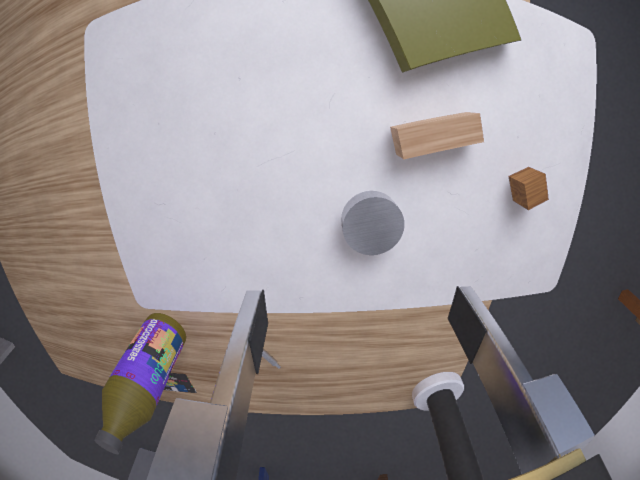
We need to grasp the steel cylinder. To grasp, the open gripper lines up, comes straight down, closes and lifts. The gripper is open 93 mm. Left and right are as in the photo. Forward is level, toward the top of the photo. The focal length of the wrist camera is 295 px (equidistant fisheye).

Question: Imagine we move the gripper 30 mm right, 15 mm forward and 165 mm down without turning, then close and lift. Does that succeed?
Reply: No

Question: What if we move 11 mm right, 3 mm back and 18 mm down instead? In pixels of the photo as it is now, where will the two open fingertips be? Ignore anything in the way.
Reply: (292, 290) and (456, 286)

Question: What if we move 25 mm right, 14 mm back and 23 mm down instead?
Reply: (318, 302) and (468, 296)

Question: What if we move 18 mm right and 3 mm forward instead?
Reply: (303, 303) and (482, 296)

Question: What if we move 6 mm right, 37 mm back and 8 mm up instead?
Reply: (282, 369) and (448, 361)

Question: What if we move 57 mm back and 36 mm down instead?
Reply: (282, 338) and (414, 335)

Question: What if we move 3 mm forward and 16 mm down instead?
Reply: (270, 283) and (442, 281)

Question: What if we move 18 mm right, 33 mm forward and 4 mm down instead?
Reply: (302, 241) and (493, 240)

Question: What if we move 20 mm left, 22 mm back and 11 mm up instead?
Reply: (229, 352) and (413, 351)
